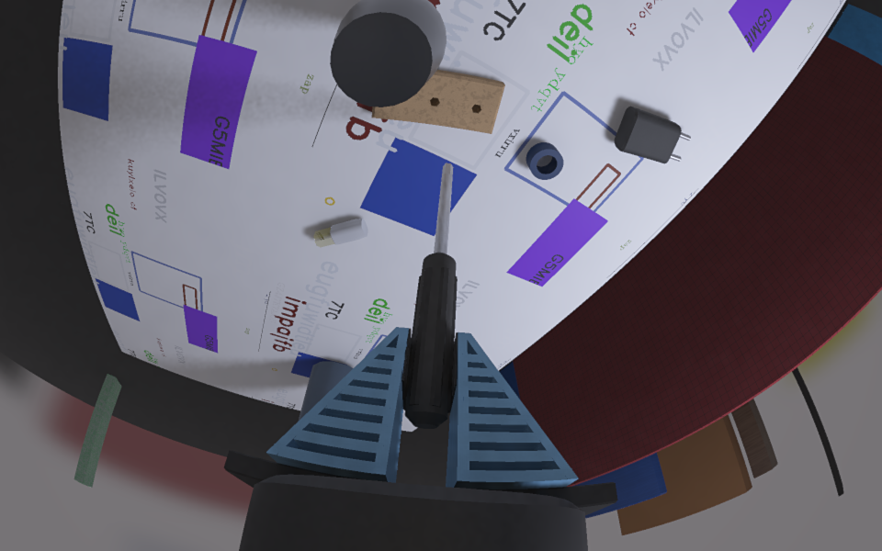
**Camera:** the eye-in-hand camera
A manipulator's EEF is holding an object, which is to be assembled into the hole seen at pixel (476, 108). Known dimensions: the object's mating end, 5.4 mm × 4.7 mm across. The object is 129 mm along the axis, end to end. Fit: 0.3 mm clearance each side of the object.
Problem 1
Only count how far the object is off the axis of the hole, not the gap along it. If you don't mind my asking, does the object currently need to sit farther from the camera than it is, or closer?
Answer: closer
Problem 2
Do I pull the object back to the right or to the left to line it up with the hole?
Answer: right
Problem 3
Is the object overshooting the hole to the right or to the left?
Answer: left
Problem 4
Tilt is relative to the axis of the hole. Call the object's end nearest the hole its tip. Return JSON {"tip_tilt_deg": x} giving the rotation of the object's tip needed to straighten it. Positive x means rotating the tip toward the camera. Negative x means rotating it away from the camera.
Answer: {"tip_tilt_deg": -4}
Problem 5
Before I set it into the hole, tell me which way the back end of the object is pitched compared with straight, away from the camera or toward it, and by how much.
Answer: Away from the camera by 4°
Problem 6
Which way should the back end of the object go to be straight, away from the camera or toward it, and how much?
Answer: Toward the camera, 4 degrees.
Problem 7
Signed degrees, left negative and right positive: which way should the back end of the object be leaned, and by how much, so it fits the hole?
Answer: +8°
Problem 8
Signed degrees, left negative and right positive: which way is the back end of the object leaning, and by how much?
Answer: -8°
